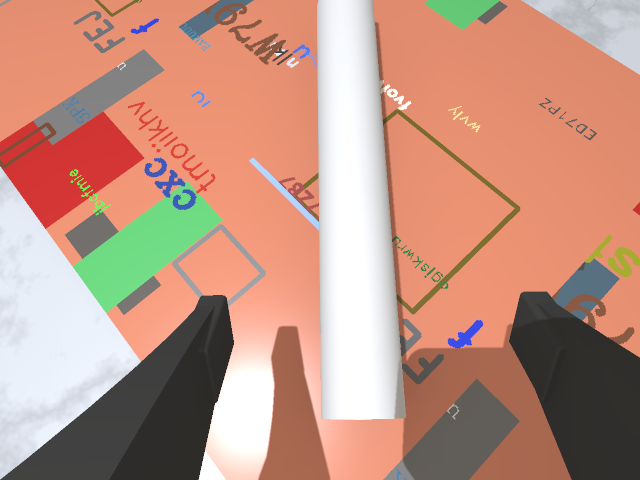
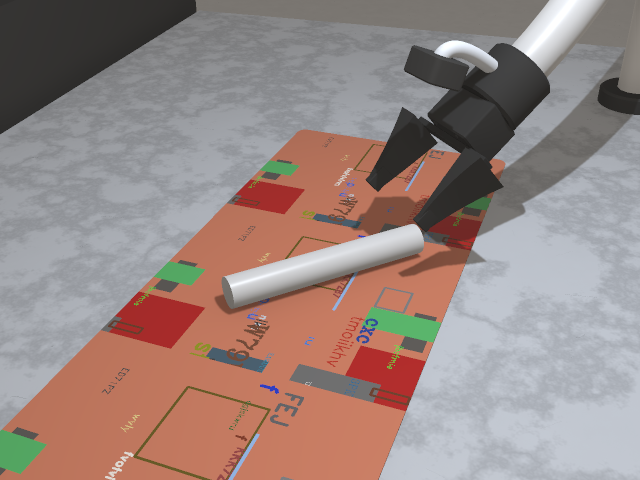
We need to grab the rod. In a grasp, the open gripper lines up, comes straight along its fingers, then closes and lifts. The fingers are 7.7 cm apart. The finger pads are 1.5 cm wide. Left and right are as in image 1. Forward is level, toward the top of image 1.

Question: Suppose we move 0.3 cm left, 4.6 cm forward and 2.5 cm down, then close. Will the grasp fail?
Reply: Yes
